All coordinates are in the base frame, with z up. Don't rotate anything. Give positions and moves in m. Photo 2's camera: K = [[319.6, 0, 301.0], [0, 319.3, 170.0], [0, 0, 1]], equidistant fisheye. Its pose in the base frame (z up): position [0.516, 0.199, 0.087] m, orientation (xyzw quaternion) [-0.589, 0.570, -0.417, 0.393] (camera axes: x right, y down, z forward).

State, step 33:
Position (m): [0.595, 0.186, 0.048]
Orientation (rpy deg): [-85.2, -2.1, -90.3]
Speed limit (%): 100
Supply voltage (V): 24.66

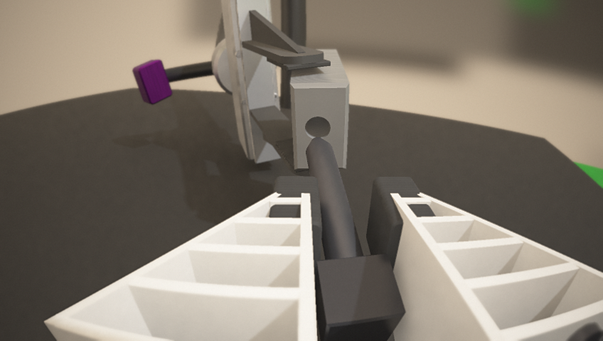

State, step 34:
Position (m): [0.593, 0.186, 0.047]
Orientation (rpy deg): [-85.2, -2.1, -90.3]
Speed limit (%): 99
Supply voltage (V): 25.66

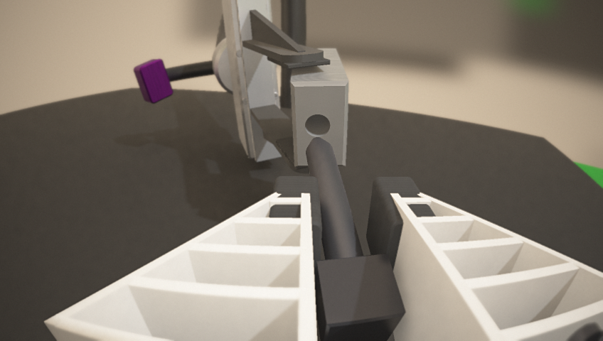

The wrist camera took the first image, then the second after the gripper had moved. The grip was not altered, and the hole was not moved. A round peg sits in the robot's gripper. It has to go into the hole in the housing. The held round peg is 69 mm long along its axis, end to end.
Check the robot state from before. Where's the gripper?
[0.593, 0.186, 0.047]

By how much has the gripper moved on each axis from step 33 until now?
[-0.002, 0.000, -0.001]
